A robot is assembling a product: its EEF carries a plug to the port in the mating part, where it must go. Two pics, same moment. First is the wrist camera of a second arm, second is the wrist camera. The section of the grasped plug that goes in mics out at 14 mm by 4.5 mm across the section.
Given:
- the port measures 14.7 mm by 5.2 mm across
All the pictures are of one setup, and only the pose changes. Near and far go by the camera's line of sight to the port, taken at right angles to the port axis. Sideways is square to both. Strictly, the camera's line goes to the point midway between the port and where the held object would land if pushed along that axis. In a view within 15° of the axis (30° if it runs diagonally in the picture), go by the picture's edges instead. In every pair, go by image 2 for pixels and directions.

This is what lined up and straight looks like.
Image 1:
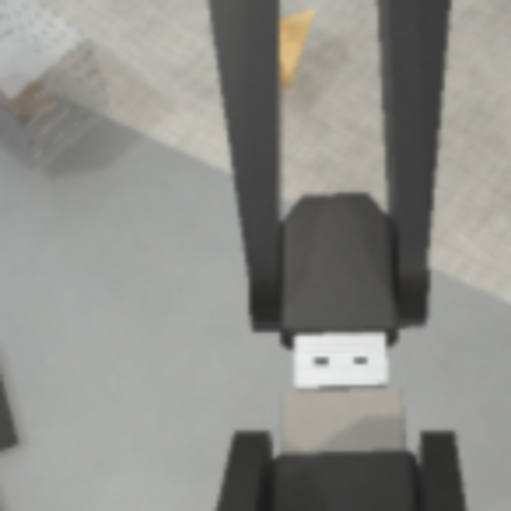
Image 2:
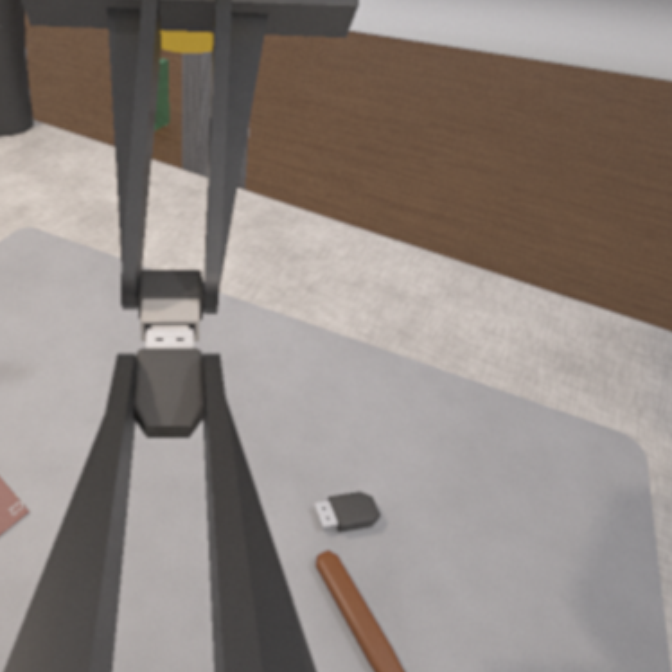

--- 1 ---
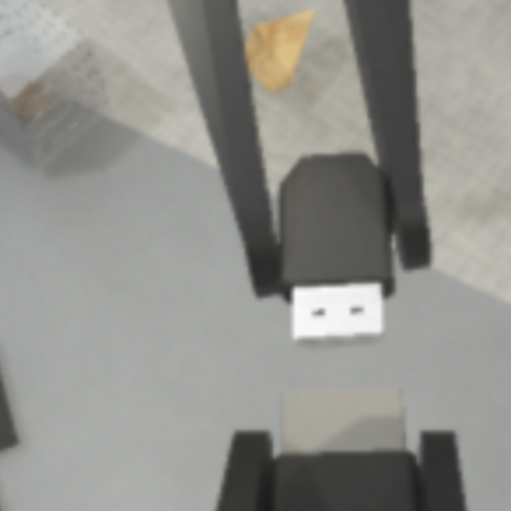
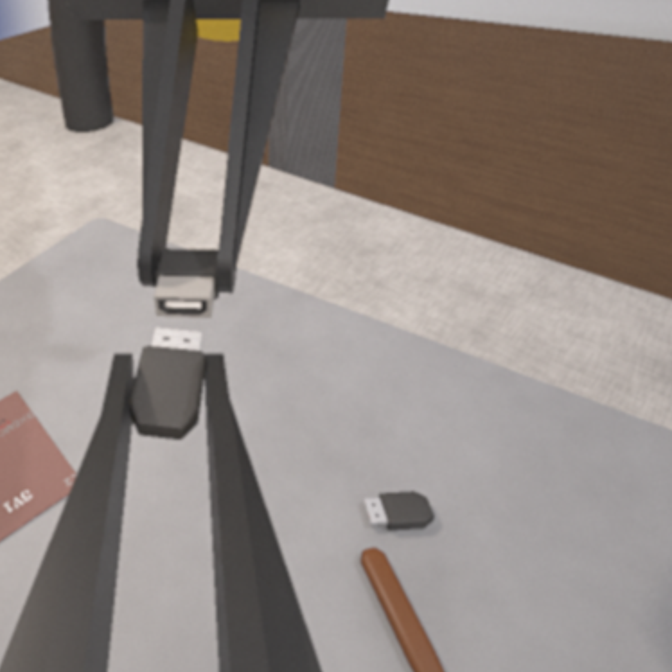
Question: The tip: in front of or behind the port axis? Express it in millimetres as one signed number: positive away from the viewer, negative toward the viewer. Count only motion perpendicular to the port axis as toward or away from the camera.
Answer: 1.5
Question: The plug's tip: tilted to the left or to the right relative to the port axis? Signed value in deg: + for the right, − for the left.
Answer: 0
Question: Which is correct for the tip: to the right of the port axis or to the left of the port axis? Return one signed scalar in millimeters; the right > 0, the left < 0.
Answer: 0.4
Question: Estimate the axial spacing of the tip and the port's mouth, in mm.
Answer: 10.7

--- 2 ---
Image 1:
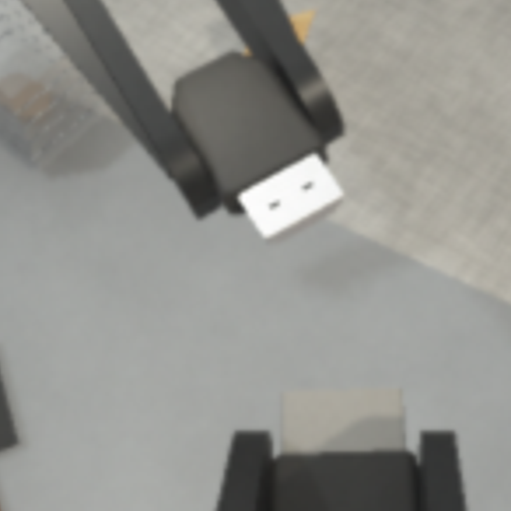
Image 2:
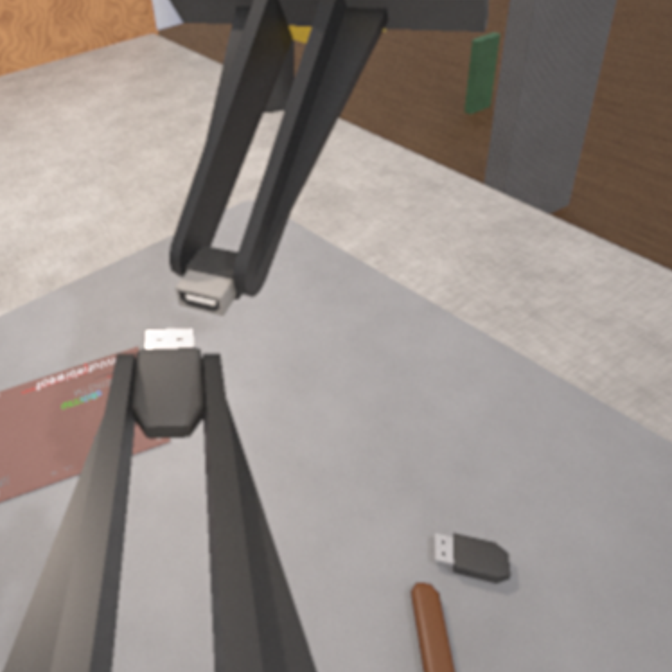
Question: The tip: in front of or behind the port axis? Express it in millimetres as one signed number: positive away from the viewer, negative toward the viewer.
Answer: -11.6
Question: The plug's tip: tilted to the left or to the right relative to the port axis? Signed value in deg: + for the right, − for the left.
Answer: -24
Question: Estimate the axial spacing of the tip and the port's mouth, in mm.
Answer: 26.0

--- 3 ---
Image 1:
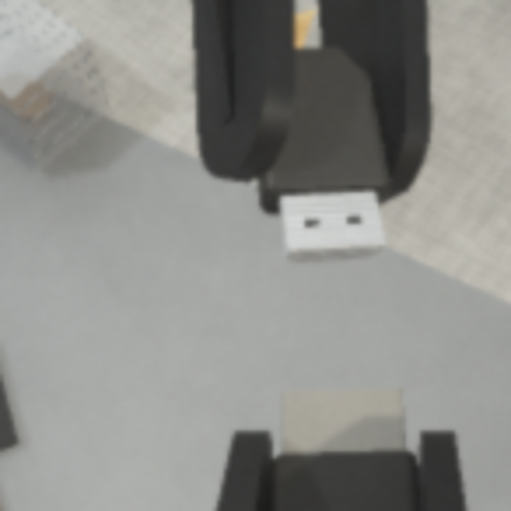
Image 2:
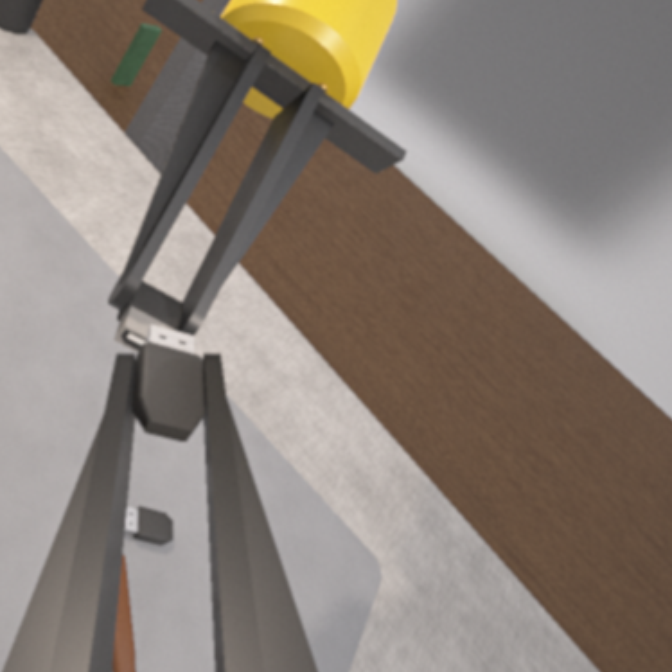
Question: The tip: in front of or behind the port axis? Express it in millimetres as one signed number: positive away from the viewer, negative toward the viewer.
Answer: -21.4
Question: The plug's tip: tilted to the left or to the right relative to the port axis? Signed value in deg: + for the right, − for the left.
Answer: -8
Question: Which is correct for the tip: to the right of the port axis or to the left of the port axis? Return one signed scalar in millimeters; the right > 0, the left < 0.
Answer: 8.2
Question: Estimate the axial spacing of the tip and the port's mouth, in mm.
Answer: 12.8
